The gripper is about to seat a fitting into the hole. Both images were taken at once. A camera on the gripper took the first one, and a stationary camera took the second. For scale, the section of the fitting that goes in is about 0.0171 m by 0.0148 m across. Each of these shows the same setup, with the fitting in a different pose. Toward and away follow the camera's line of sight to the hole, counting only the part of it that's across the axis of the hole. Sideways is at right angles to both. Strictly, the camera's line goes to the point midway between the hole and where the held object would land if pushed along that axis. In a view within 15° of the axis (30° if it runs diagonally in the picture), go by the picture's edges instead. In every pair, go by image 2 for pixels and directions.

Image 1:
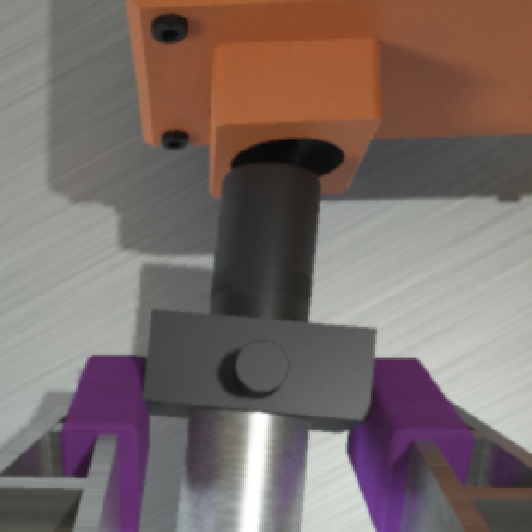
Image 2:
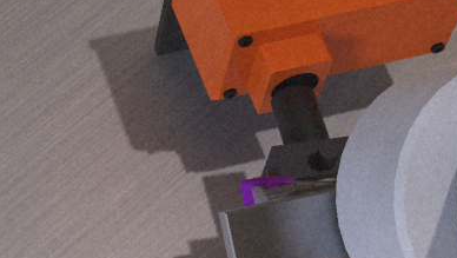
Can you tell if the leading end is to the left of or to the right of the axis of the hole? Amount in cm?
left, 0.21 cm

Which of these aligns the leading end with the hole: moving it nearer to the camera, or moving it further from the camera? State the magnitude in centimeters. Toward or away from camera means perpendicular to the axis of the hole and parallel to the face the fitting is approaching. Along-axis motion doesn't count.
further, 0.09 cm

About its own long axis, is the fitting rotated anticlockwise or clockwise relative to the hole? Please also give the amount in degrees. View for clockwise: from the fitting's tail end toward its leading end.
0.0 deg

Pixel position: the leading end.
(291, 95)

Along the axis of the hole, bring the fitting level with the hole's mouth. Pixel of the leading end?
(288, 88)

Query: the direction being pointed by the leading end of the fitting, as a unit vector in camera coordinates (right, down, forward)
[-0.15, -0.82, 0.55]

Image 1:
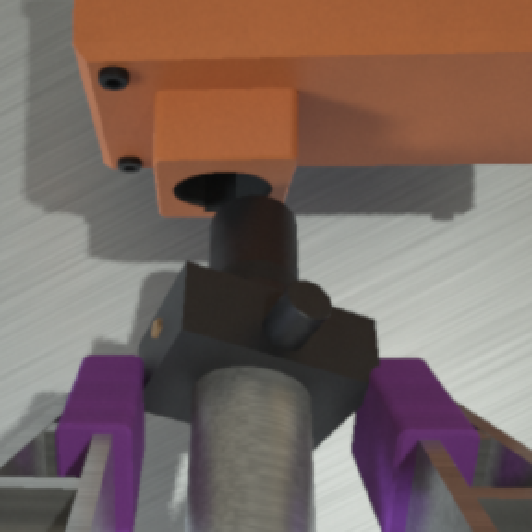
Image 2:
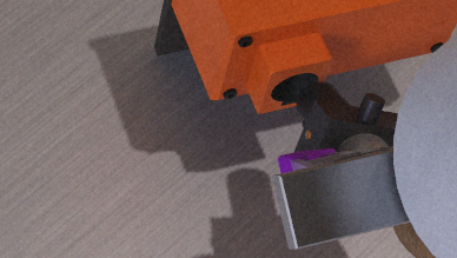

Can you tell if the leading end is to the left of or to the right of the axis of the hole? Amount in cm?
right, 0.46 cm

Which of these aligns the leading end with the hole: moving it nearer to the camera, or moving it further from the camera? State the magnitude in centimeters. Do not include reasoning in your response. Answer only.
nearer, 0.27 cm

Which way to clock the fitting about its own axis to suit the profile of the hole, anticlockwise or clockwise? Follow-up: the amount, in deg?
anticlockwise, 21.4 deg

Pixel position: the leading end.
(316, 100)

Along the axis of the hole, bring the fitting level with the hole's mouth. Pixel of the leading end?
(309, 85)

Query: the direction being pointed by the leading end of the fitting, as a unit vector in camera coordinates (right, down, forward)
[-0.19, -0.44, 0.88]

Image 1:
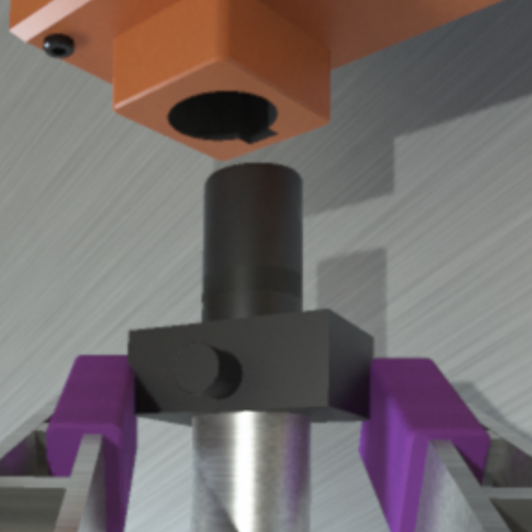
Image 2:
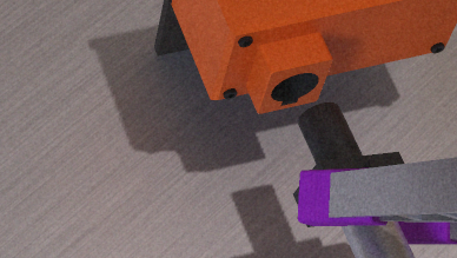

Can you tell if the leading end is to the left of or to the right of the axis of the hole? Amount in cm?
right, 0.33 cm

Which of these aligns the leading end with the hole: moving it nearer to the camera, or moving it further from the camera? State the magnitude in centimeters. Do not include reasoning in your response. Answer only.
nearer, 0.37 cm

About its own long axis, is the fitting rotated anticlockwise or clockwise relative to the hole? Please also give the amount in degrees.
clockwise, 13.6 deg

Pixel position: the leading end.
(318, 114)

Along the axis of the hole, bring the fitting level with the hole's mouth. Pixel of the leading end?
(306, 87)

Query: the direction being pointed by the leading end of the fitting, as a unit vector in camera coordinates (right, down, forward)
[-0.26, -0.80, 0.55]

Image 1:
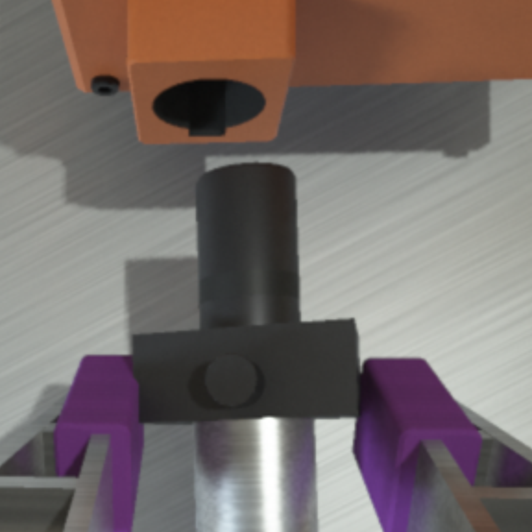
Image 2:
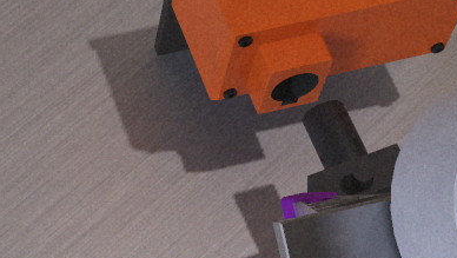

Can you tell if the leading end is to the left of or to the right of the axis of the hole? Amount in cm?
right, 0.49 cm

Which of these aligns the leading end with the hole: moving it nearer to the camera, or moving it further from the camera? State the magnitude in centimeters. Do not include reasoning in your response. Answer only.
nearer, 0.25 cm

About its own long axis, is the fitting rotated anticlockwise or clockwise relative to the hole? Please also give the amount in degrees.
anticlockwise, 12.9 deg

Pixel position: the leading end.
(322, 111)

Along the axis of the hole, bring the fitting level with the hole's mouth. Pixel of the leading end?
(309, 84)

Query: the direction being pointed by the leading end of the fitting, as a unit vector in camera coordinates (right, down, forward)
[-0.29, -0.82, 0.50]

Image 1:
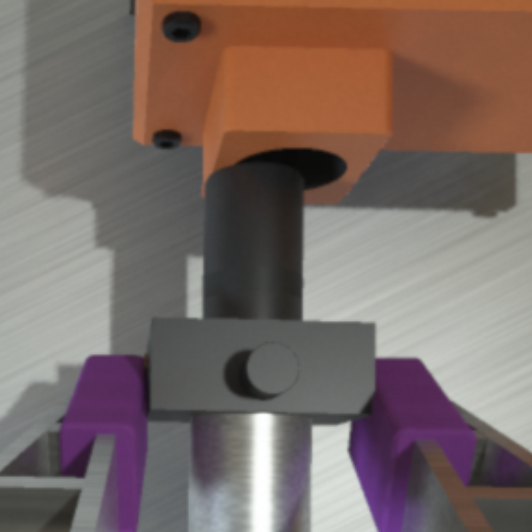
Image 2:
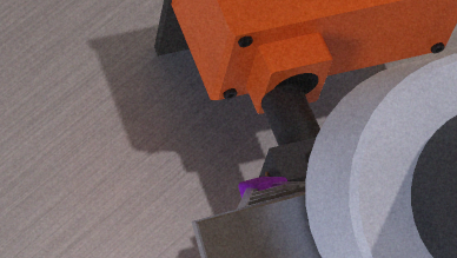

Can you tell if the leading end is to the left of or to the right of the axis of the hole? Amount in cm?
left, 0.53 cm

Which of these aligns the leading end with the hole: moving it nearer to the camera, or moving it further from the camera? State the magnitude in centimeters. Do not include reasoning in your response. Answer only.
nearer, 0.14 cm

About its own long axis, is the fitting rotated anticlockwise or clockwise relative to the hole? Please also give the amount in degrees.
0.0 deg

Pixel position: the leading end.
(281, 95)

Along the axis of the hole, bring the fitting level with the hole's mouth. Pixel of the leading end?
(280, 95)

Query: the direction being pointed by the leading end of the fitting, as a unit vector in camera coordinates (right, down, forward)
[-0.25, -0.80, 0.54]

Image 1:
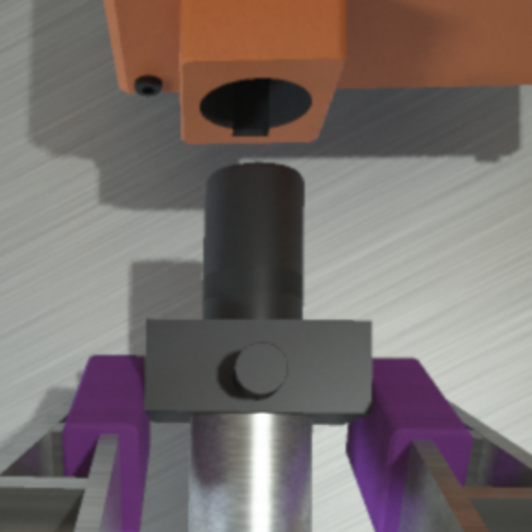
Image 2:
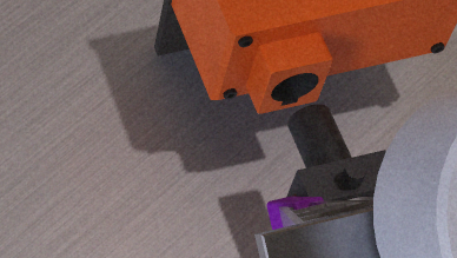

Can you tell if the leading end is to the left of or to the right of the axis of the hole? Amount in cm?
0.00 cm

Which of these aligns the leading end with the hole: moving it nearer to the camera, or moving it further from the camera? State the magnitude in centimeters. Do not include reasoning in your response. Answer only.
0.00 cm

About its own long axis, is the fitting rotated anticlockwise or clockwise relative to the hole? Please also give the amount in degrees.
0.0 deg

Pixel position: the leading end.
(307, 115)

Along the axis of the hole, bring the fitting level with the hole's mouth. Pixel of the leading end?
(294, 87)

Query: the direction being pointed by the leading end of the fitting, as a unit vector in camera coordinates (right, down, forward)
[-0.25, -0.80, 0.54]
